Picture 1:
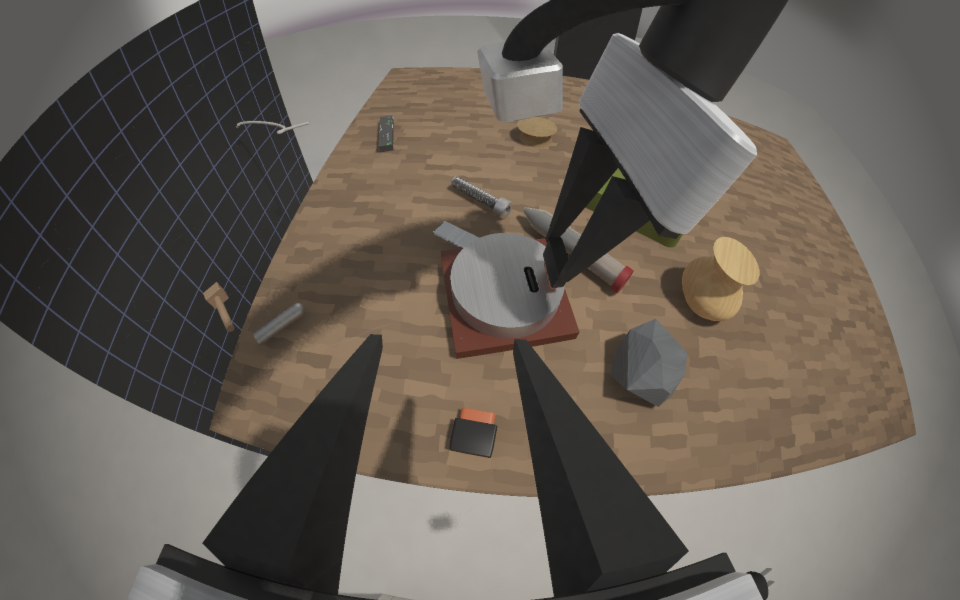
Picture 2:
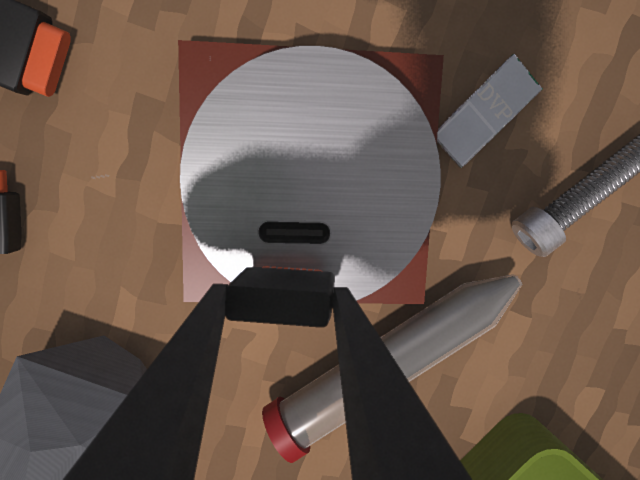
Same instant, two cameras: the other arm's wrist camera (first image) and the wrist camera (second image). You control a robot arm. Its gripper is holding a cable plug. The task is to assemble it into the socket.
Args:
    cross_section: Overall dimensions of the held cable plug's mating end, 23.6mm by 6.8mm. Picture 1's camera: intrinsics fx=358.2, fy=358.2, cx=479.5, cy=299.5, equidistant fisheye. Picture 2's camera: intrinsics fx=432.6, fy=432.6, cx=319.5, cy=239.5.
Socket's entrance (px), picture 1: (531, 279)
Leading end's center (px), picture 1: (550, 275)
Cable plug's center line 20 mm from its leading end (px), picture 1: (556, 262)
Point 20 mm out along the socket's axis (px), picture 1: (535, 263)
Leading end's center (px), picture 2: (292, 277)
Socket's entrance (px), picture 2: (294, 232)
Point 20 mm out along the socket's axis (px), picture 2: (296, 243)
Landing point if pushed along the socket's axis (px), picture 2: (292, 275)
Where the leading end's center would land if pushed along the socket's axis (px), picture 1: (550, 277)
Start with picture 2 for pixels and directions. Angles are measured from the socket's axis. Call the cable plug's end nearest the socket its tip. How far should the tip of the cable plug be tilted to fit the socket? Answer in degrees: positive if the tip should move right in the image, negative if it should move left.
-9°
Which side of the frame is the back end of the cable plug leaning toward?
Left
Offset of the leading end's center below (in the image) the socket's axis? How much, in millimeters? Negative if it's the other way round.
14.7
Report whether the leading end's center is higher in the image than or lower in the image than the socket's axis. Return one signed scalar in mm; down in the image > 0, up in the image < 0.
14.7
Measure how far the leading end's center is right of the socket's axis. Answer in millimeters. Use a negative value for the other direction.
-1.0
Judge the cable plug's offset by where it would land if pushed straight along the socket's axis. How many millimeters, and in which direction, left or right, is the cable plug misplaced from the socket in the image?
1.0 mm, left
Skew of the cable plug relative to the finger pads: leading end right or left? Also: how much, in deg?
9 degrees right
